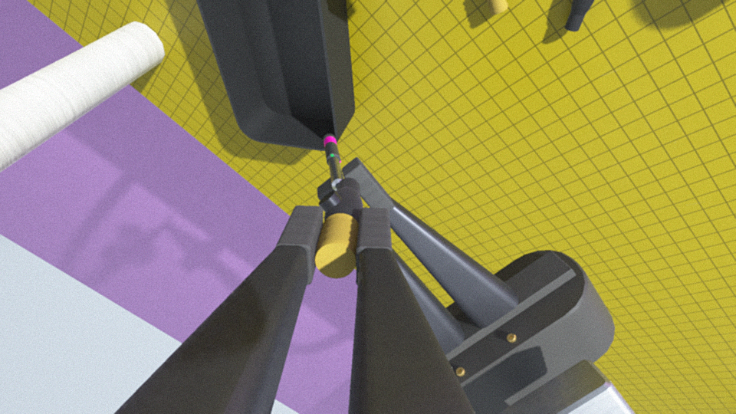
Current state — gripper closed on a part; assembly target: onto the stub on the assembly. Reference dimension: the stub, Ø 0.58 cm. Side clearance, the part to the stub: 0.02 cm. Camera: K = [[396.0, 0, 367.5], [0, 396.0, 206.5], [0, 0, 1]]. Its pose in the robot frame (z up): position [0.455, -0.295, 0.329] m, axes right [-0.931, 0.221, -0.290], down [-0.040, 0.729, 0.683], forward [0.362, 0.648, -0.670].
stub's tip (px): (338, 186)
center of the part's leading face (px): (348, 188)
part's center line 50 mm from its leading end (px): (338, 243)
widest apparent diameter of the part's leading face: 23 px
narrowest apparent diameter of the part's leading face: 21 px
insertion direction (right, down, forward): [-0.13, -0.39, 0.91]
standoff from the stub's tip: 1 mm
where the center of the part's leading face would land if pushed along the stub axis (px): (348, 187)
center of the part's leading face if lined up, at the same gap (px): (338, 186)
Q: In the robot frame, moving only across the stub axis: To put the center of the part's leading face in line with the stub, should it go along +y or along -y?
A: -y
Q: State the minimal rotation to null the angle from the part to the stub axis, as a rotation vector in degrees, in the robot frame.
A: [-1, -8, -3]
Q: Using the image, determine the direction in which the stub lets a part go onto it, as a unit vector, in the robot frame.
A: [0.47, 0.28, -0.84]
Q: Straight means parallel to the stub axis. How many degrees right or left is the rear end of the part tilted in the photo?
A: 9° left.
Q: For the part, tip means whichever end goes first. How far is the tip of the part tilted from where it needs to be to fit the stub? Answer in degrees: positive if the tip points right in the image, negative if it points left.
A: +9°
